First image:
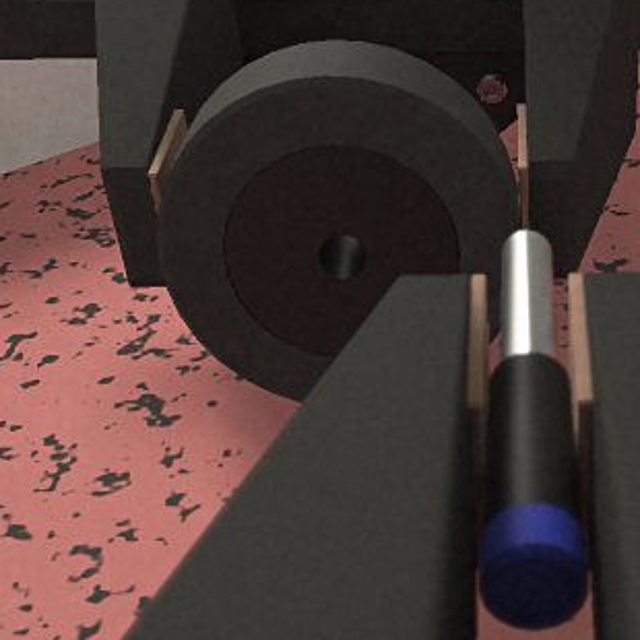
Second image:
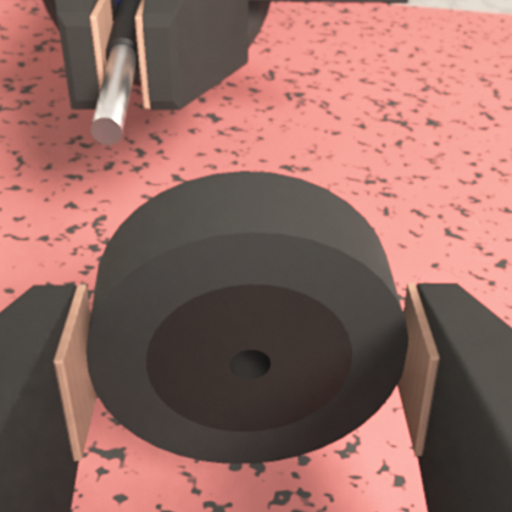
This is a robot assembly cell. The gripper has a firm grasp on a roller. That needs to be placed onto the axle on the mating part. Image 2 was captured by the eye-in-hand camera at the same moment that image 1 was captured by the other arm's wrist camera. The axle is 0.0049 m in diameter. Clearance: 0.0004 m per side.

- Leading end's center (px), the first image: [342, 257]
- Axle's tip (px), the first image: [526, 253]
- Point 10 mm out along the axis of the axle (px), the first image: [525, 214]
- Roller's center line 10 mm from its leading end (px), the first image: [347, 222]
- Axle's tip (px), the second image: [106, 131]
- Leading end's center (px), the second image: [245, 296]
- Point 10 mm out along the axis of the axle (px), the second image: [98, 165]
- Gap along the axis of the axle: 26.6 mm
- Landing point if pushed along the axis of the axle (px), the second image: [244, 193]
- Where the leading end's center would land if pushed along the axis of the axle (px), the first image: [314, 363]
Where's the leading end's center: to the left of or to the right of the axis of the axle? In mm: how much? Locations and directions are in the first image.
19.3 mm left
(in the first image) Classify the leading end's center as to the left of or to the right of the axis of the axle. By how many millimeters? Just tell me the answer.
19.3 mm left
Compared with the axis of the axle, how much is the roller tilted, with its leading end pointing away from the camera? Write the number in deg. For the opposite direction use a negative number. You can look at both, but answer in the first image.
1
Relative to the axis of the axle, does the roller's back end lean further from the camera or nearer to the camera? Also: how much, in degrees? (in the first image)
1 degree nearer
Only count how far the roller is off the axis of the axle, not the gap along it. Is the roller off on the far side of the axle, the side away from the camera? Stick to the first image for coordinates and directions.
Yes
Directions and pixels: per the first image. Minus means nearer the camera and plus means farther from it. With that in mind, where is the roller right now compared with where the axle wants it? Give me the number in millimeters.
+15.4 mm
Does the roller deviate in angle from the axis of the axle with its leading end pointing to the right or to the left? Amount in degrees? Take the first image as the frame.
3 degrees right
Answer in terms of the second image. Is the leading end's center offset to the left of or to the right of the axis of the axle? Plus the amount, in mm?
23.3 mm right
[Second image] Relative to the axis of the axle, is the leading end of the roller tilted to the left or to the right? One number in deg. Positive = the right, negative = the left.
-2
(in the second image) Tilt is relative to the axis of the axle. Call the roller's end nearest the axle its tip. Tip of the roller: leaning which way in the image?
Left
